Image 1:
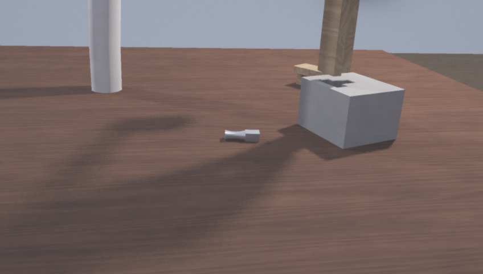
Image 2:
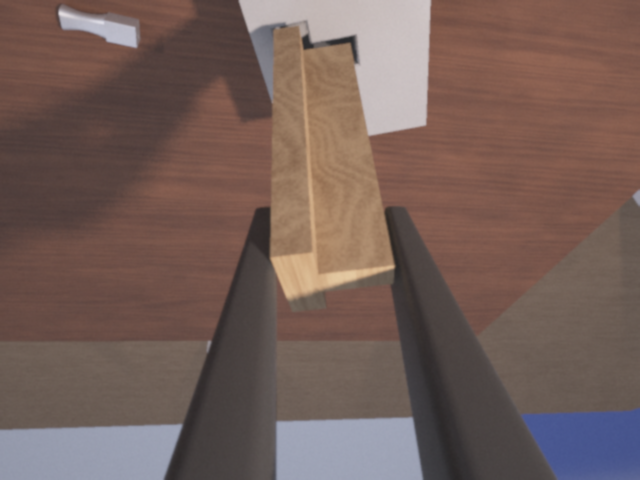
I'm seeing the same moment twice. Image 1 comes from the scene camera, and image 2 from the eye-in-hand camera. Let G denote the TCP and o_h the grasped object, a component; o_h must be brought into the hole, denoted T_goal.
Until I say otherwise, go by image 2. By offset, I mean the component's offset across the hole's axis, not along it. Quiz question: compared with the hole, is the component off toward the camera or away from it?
Toward it
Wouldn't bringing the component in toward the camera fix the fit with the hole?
No
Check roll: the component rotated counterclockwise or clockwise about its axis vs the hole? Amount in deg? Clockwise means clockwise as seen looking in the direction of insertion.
clockwise, 3°
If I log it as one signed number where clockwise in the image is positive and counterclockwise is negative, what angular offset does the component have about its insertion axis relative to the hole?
3°
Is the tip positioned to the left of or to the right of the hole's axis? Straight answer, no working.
left
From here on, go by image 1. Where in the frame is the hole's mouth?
x=339, y=82
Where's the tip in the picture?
x=336, y=72
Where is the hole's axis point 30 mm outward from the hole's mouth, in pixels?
x=342, y=59
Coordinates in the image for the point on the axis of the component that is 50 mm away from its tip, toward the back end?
x=341, y=34
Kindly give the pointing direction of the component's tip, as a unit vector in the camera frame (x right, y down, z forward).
[-0.04, 0.93, 0.36]
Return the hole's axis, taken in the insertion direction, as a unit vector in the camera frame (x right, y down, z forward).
[-0.04, 0.93, 0.36]
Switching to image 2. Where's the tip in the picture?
x=315, y=59
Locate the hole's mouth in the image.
x=319, y=58
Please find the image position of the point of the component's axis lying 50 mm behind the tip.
x=321, y=121
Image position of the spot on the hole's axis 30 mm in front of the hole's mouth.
x=322, y=91
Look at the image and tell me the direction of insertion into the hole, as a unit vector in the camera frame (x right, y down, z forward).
[-0.06, -0.81, 0.59]
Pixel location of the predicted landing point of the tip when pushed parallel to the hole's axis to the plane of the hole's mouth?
x=314, y=47
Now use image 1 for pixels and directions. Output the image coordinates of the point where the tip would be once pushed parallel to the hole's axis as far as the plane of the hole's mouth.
x=335, y=81
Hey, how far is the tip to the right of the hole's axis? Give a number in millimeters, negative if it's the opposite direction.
-5.3
